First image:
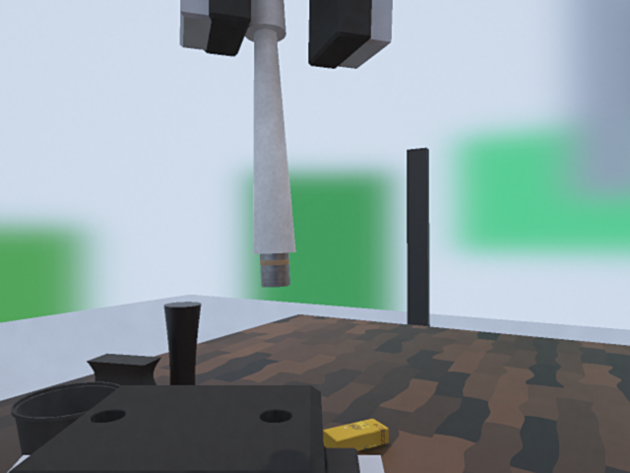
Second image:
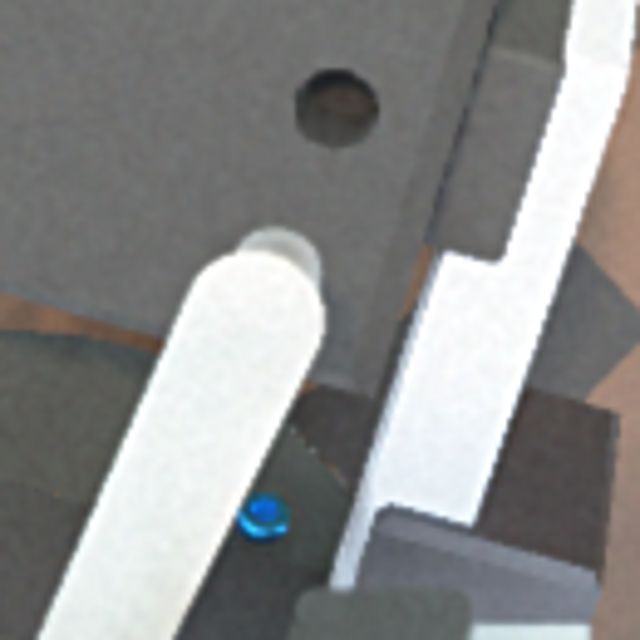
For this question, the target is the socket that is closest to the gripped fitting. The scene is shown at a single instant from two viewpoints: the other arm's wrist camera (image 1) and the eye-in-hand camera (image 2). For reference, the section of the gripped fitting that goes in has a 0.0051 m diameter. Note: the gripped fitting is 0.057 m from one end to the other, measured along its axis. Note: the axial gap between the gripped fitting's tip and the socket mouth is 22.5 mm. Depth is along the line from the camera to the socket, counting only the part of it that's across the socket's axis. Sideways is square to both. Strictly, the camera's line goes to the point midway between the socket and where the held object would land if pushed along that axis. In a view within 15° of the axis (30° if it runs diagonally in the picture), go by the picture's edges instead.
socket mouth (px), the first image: (275, 415)
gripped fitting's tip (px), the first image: (275, 285)
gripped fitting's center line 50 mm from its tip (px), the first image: (264, 2)
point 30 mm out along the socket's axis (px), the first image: (275, 243)
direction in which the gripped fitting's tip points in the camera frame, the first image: [0.04, 1.00, -0.02]
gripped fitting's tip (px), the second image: (277, 270)
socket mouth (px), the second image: (335, 110)
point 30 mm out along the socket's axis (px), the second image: (252, 337)
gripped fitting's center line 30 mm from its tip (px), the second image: (127, 588)
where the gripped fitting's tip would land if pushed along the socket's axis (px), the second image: (335, 109)
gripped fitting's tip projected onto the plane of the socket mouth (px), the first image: (275, 415)

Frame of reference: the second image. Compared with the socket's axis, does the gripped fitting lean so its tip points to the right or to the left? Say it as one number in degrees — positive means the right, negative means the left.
3

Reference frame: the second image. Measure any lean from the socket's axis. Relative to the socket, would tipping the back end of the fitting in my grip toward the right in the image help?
Yes
